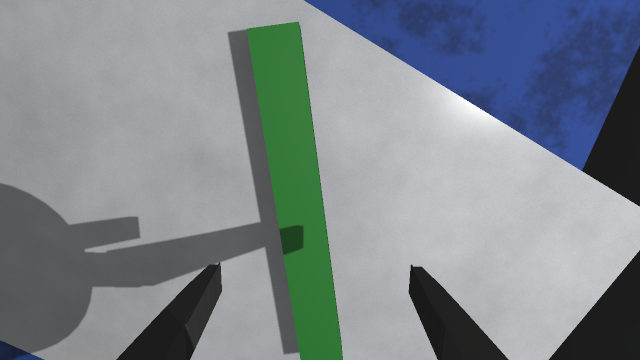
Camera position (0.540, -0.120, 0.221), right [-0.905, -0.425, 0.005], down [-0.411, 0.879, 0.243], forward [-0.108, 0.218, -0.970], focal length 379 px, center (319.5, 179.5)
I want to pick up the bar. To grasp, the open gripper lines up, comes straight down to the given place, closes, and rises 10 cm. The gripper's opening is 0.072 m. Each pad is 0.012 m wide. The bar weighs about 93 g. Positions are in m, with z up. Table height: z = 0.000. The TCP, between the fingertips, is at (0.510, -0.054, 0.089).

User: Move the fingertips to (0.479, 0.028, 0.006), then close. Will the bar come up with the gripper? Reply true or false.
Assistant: true

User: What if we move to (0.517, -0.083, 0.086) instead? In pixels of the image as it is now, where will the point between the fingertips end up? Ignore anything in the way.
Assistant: (331, 204)

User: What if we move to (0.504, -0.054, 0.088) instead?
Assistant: (330, 282)
